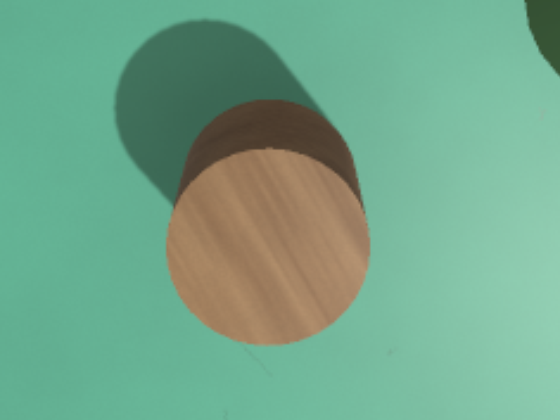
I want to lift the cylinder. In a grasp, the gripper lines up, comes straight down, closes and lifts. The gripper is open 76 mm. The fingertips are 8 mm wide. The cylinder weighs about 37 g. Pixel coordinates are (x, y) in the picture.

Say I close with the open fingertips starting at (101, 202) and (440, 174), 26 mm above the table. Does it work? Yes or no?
Yes
